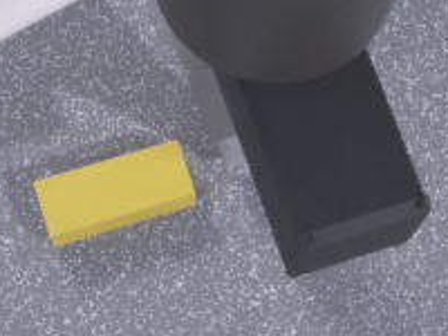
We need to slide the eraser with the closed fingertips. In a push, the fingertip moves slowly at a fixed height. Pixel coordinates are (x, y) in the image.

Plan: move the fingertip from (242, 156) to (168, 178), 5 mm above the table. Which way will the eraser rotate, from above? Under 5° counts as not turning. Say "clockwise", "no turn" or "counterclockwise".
no turn
